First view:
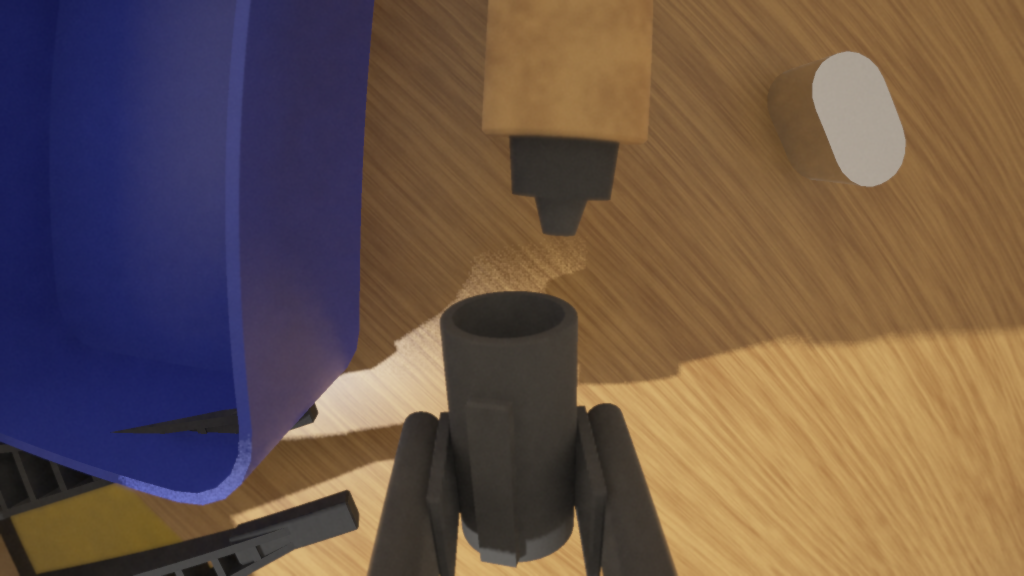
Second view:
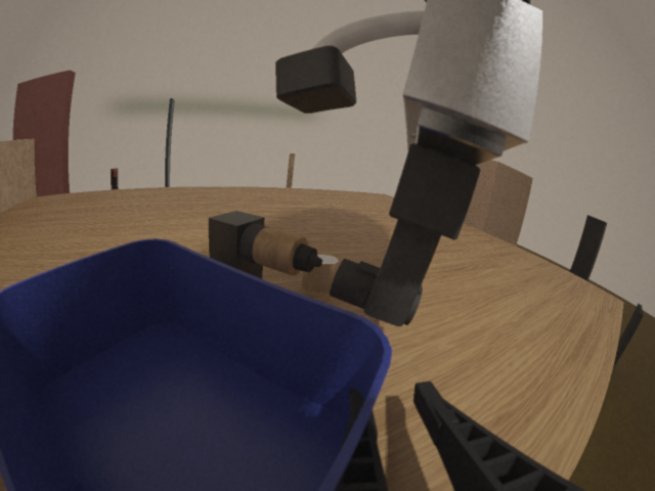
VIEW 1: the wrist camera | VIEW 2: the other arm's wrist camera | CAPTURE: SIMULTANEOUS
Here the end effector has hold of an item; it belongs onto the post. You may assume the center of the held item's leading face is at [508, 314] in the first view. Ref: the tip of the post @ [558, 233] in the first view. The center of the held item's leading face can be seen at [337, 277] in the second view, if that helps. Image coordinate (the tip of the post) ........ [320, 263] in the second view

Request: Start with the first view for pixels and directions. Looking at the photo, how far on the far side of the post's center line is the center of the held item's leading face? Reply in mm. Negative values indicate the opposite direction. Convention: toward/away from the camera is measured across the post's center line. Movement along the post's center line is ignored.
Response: 2

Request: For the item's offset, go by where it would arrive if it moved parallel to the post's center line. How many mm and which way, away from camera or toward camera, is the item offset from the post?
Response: 2 mm away from the camera.

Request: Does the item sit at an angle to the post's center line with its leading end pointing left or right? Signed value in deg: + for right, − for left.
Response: -5

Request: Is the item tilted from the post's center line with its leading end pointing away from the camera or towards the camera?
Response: Towards
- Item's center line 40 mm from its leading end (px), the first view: [517, 509]
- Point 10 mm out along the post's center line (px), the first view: [554, 299]
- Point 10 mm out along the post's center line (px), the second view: [337, 267]
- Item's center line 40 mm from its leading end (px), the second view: [408, 304]
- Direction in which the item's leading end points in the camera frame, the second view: [-0.91, -0.34, 0.22]
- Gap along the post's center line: 13 mm
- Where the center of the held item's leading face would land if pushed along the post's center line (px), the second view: [315, 270]
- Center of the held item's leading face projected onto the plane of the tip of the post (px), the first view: [512, 229]

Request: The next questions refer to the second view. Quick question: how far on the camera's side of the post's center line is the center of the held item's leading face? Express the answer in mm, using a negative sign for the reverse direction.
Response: 5

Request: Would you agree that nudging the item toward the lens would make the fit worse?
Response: Yes
